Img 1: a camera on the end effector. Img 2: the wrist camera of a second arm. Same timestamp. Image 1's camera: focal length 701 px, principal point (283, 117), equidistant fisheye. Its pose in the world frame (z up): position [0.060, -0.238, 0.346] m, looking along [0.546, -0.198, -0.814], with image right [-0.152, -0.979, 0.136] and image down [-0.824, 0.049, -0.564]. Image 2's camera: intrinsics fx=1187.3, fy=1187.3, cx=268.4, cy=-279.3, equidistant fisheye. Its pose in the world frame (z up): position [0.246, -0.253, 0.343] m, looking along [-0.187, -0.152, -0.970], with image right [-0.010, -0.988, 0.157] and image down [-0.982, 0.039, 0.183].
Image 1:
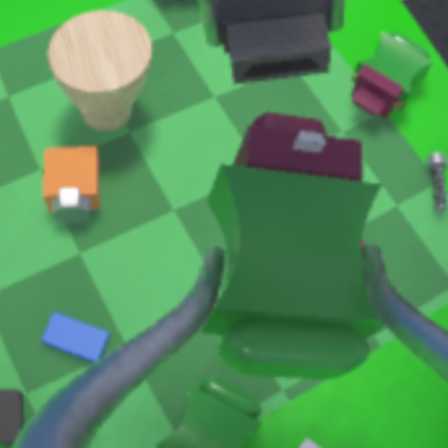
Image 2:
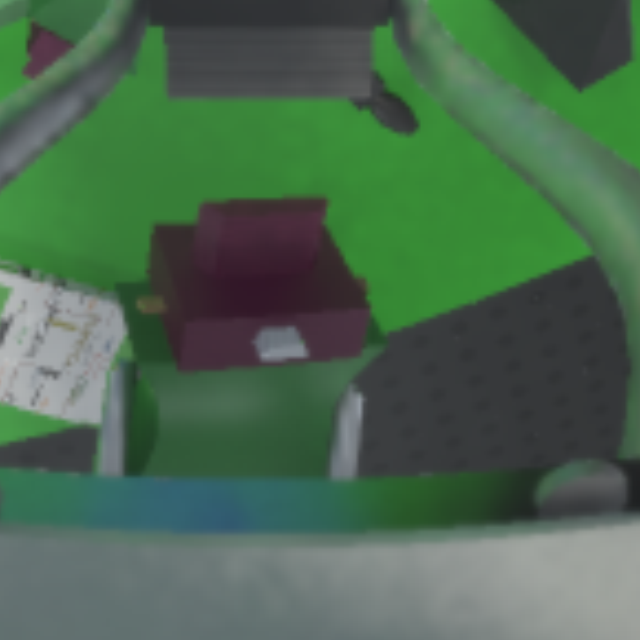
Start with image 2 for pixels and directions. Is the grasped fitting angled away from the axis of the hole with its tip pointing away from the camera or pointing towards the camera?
away

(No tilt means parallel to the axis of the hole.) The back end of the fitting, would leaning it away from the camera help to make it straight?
Yes

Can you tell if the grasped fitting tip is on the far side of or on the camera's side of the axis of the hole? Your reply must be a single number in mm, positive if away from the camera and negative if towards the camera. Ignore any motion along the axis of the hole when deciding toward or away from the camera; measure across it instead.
-4

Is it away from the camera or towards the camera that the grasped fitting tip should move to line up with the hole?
away

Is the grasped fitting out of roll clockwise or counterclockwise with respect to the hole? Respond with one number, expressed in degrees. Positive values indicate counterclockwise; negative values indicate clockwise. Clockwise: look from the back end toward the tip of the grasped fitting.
-16

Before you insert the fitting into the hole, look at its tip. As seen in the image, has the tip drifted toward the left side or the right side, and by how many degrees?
The right side, 8 degrees

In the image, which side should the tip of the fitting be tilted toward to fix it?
Left

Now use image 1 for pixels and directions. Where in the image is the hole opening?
(281, 67)

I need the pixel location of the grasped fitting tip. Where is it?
(292, 120)

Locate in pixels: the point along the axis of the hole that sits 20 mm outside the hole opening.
(292, 134)

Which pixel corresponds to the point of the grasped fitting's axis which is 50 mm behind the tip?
(293, 321)

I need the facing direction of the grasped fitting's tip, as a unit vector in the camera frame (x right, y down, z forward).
[0.00, -0.83, 0.55]

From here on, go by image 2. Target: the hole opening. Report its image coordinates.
(268, 77)

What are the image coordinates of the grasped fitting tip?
(269, 206)

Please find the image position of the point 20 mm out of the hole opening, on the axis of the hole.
(268, 196)

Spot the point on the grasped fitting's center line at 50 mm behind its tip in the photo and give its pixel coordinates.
(224, 453)

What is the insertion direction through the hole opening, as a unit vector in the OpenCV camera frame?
[0.00, -0.97, -0.25]

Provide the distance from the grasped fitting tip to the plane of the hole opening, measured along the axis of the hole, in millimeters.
18 mm

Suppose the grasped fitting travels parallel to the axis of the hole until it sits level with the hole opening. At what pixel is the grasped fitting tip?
(269, 95)

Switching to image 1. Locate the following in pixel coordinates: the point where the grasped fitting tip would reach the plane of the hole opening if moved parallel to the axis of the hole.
(281, 57)
